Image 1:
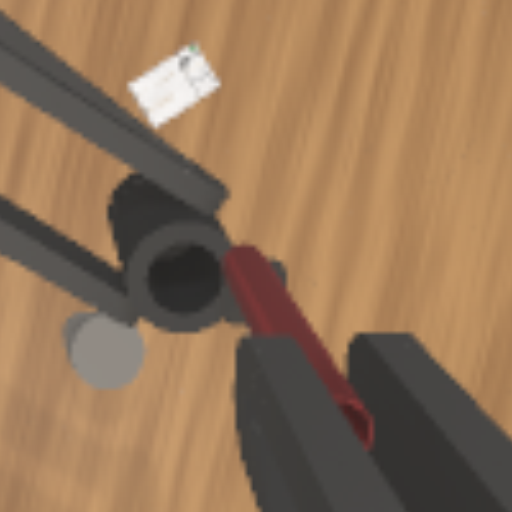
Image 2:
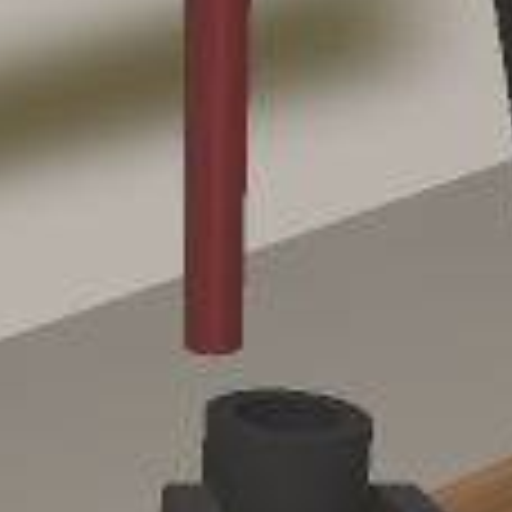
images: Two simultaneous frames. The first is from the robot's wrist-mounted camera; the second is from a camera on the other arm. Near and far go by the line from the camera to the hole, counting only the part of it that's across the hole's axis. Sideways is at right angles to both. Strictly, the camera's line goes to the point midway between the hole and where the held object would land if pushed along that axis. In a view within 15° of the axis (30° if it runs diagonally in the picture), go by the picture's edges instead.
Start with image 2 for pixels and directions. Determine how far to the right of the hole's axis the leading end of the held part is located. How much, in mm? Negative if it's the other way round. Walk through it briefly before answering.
Tip at [212, 345], hole at [287, 413]
Gap along the axis ≈ 7.5 mm
Pushed straight in, it lands at [210, 402]
Its miss has a component of 77.5 px to the left
Scale that way ≈ 8.26 px/mm
Offset = 77.5 / 8.26 = 9.4 mm
Answer: -9.4

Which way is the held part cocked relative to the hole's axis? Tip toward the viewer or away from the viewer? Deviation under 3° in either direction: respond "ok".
away
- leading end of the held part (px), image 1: [244, 265]
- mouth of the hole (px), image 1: [184, 278]
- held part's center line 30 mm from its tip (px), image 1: [272, 314]
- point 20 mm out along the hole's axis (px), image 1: [203, 321]
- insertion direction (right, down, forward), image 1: [0.01, -0.23, 0.97]
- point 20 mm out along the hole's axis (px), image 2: [297, 252]
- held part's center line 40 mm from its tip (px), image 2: [217, 11]
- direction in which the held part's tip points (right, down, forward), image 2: [0.05, 0.94, 0.34]
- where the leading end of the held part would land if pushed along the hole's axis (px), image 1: [236, 251]
